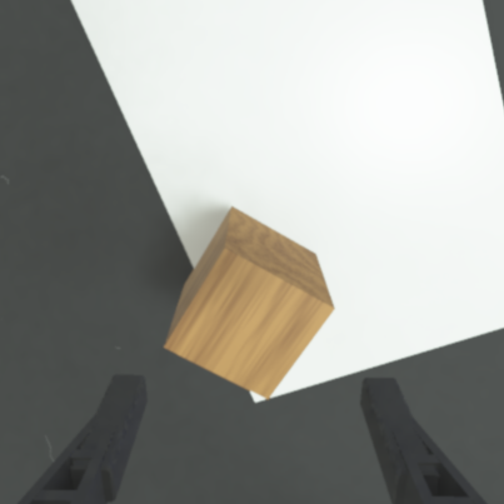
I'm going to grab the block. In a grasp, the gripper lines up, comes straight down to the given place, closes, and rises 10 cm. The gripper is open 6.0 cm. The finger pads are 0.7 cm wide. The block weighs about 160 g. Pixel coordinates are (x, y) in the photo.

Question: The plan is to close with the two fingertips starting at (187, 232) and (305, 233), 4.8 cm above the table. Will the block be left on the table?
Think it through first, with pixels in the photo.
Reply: Way in: clear.
The fingers overlap it by 2.4 cm from their tips.
They only catch its edge, so the first finger pushes it aside.
Answer: Yes
